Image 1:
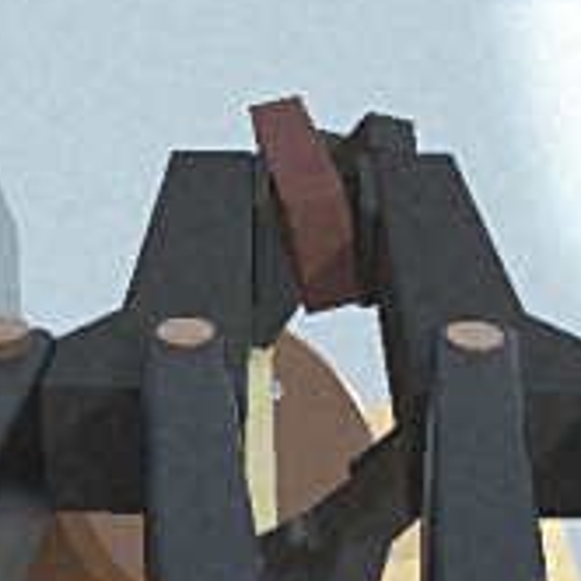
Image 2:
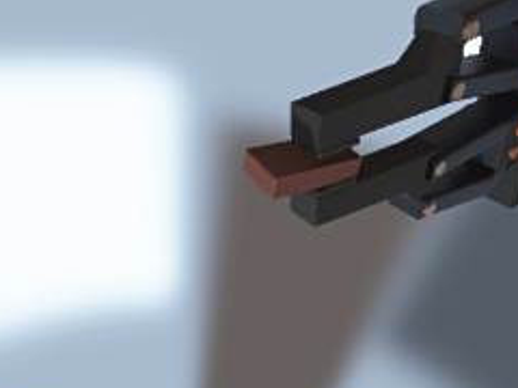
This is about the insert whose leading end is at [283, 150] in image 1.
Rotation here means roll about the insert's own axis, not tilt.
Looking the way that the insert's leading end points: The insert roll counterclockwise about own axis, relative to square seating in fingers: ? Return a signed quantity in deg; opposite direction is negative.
12
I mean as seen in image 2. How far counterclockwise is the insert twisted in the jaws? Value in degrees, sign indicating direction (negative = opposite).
-12
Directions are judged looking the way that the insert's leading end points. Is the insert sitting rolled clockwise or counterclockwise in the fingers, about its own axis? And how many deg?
counterclockwise, 12 deg
